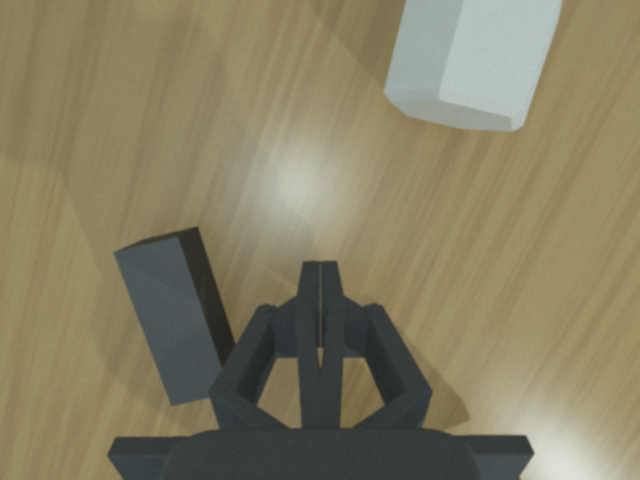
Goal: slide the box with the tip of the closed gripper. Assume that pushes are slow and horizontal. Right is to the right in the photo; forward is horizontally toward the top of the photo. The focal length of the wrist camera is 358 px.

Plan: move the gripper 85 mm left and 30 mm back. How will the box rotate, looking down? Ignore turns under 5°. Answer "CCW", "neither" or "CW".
CW

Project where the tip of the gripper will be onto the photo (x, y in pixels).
(155, 335)

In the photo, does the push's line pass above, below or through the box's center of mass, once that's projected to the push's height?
Below it

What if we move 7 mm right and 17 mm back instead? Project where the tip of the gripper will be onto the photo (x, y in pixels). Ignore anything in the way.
(333, 310)
